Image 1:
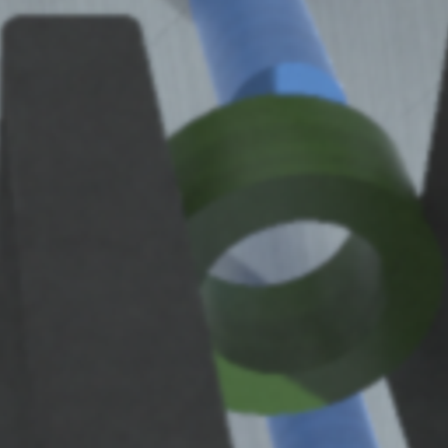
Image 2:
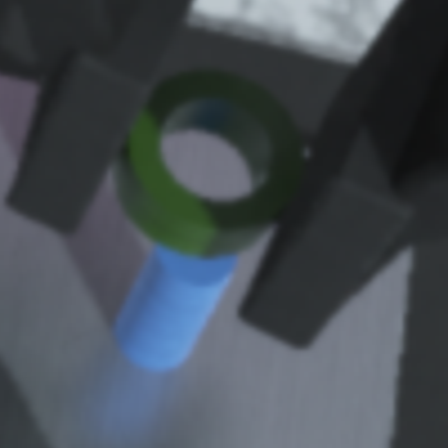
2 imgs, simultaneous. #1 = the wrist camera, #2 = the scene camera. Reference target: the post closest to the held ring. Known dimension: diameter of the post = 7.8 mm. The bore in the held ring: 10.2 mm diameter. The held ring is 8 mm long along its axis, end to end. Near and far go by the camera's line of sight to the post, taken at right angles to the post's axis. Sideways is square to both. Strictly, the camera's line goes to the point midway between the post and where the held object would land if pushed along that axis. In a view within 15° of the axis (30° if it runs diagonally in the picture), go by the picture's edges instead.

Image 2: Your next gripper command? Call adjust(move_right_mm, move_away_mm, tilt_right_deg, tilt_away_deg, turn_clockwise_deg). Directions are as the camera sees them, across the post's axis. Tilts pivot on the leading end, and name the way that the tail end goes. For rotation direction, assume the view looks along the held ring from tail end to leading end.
adjust(3.0, 0.0, -2, 6, 0)
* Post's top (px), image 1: (287, 120)
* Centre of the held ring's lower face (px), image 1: (268, 213)
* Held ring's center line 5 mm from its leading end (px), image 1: (283, 267)
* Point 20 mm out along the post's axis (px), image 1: (348, 294)
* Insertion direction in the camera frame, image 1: [0.01, -0.40, 0.92]
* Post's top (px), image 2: (196, 251)
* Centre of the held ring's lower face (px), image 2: (197, 180)
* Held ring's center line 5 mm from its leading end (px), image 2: (209, 160)
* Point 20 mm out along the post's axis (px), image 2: (248, 154)
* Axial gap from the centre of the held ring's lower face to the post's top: 11.7 mm
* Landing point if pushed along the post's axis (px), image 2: (168, 236)
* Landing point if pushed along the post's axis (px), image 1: (239, 117)
